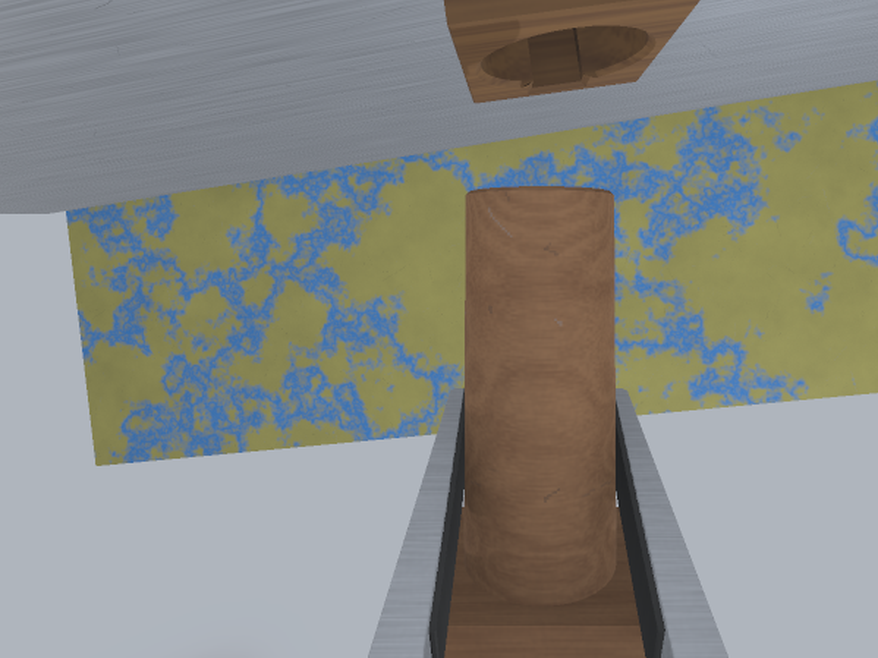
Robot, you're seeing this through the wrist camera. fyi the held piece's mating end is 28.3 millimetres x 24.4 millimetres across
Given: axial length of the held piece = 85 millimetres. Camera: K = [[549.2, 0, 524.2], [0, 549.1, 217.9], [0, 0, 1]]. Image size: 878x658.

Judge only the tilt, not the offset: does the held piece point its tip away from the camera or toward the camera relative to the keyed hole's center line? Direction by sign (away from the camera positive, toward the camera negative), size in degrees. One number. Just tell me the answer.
1

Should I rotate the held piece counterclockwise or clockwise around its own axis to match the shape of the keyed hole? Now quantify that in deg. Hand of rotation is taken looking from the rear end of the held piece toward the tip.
clockwise, 1 deg

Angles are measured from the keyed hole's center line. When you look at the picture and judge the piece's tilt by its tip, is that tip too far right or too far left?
The tip is too far right.

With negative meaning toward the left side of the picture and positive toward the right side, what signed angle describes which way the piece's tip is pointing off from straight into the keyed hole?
+8°

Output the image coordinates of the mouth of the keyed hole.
(564, 61)

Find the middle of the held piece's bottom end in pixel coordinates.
(539, 192)

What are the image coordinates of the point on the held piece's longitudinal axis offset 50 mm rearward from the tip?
(539, 499)

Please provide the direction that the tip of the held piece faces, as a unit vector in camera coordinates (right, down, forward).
[0.00, -1.00, 0.03]

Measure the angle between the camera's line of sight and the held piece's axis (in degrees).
85 deg

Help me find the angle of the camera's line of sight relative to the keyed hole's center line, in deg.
73 deg

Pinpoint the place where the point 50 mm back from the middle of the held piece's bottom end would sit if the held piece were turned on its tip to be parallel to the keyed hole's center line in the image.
(581, 495)

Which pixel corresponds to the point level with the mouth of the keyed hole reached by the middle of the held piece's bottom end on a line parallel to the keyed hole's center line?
(521, 67)
